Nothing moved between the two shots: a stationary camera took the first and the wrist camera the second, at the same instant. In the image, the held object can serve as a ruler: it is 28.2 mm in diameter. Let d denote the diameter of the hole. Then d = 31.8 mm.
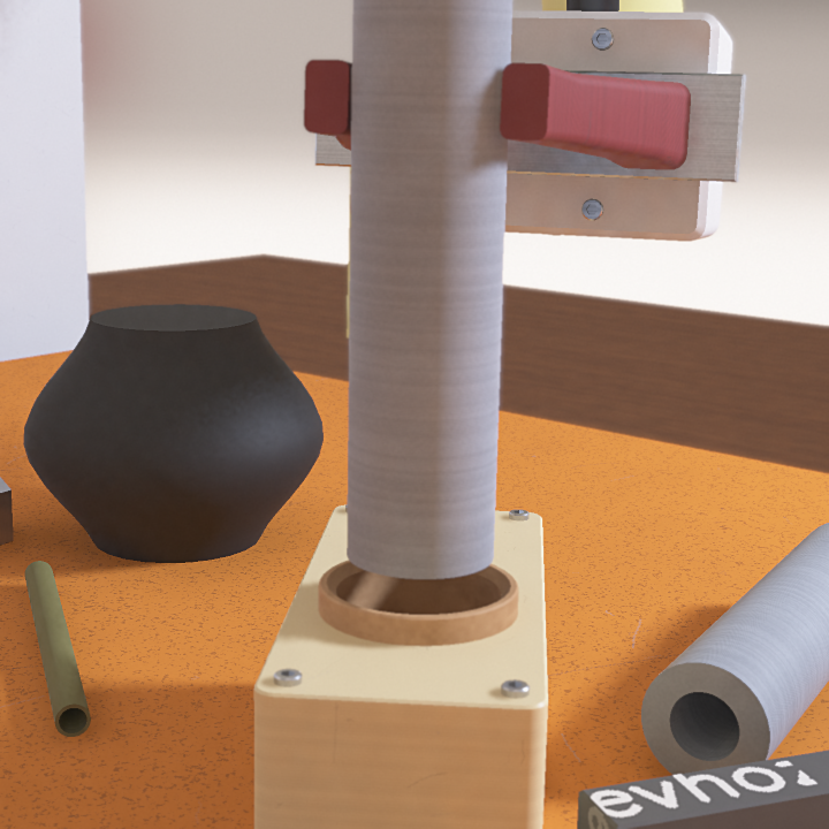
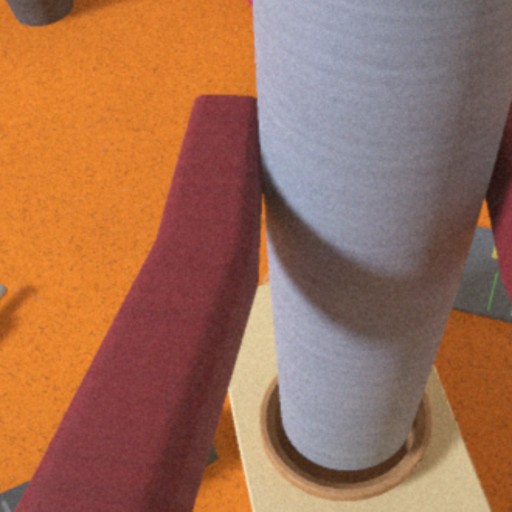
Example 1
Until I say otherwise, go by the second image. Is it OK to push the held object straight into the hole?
Yes. It's lined up and straight, so guide it straight in.
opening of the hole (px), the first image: (418, 582)
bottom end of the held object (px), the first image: (420, 554)
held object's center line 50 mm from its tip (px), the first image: (425, 296)
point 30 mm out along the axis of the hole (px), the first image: (422, 430)
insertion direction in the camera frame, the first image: [-0.02, 0.97, 0.22]
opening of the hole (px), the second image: (346, 417)
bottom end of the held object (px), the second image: (347, 411)
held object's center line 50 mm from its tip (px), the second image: (360, 302)
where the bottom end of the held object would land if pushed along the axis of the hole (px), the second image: (346, 419)
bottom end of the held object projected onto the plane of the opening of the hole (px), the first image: (419, 581)

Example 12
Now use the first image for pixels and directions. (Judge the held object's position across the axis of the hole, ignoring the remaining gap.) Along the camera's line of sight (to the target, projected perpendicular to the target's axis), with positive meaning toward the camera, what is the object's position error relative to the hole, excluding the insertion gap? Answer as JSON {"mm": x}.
{"mm": -1}
